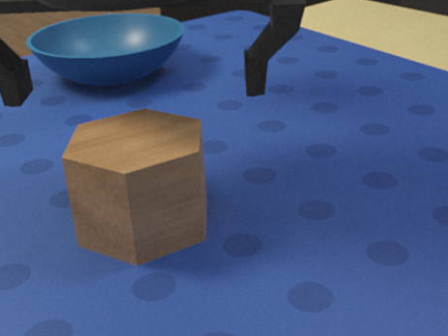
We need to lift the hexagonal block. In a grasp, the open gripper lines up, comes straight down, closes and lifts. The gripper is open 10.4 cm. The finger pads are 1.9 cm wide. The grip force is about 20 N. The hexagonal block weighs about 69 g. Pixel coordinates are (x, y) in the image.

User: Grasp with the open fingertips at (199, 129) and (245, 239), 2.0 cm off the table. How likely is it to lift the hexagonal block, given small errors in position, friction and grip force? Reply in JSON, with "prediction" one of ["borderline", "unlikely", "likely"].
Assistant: {"prediction": "borderline"}
